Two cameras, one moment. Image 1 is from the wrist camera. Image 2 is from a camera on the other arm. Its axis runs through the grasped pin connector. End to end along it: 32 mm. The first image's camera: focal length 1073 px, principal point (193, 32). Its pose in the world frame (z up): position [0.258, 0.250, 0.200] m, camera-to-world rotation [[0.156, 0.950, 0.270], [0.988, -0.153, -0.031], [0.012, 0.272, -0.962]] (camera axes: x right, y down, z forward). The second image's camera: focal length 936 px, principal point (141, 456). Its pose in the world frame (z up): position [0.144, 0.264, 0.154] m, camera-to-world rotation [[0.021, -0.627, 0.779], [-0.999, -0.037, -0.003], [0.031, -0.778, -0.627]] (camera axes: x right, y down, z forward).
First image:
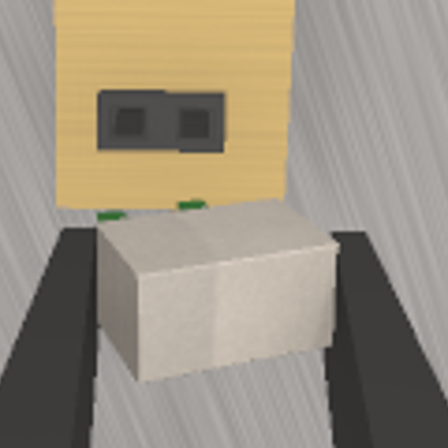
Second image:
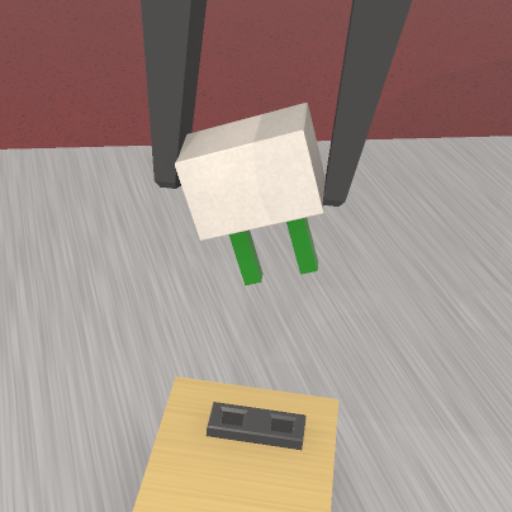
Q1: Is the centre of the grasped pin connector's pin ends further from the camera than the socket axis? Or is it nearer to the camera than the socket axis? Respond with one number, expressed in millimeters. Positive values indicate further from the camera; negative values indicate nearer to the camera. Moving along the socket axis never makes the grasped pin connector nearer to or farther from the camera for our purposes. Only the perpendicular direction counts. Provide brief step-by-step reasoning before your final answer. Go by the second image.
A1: The second image: tip at (281, 274), socket at (257, 420)
The first image: tip at (150, 218), socket at (161, 124)
Let g be the gap along the axis, d the offset away from the second image's camera, and s the offset to the right in the second image
s ≈ 0.9 mm
In the second image it looks 31.2 mm out along the axis: 0.81 g + 0.59 d = 31.2
In the first image it looks 13.2 mm out along the axis: 0.35 g + 0.93 d + 0.05 s = 13.2
Solving: g = 38.9 mm, d = -0.5 mm
=> -0.5

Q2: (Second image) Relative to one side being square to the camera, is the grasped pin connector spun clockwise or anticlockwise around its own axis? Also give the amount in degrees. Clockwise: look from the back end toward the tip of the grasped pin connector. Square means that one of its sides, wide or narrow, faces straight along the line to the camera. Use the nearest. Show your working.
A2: Across its tip, its midline runs from (245, 281) to (318, 266)
Square to the camera, that would run from (245, 285) to (317, 262)
So it's rolled about 12° clockwise
=> 12° clockwise

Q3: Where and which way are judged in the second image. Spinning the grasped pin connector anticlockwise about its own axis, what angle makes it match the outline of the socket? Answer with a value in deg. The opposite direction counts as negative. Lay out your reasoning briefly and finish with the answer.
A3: Across its tip, its midline runs from (245, 281) to (318, 266)
Matched to the socket, that would run from (245, 281) to (318, 266)
So it's rolled about 0°
=> 0

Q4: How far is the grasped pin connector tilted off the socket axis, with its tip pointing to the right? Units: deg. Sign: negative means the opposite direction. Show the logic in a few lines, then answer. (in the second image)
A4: Tip at (281, 274)
30 mm back along its center line: (243, 142)
If it were straight, that would be at (300, 132)
The difference has a component of 55.7 px to the left
At about 5.24 px/mm, that's 55.7 / 5.24 = 10.6 mm
Its back end leans asin(10.6 / 30) = 21° that way, so its tip points to the right
=> 21

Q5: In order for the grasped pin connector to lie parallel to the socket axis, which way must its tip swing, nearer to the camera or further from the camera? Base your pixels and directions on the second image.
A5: Nearer

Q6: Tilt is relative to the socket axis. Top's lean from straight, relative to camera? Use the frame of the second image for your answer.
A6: 4° toward the camera.

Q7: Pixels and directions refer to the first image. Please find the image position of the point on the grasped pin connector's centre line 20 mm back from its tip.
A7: (203, 272)

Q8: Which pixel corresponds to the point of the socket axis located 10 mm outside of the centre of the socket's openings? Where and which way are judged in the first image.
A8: (160, 145)

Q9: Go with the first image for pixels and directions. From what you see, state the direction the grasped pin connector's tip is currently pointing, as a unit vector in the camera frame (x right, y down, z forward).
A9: [-0.37, -0.18, 0.91]

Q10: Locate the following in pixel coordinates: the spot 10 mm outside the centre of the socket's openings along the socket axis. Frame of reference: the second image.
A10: (262, 385)

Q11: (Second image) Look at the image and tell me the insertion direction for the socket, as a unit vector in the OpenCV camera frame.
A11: [-0.03, 0.78, 0.63]

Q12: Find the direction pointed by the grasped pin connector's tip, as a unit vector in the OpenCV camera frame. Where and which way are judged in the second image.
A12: [0.33, 0.73, 0.60]

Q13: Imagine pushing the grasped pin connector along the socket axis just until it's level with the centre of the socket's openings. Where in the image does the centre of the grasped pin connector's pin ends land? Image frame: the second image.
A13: (261, 422)

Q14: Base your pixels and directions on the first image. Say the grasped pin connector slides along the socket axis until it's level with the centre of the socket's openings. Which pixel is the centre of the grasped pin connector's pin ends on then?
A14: (156, 121)
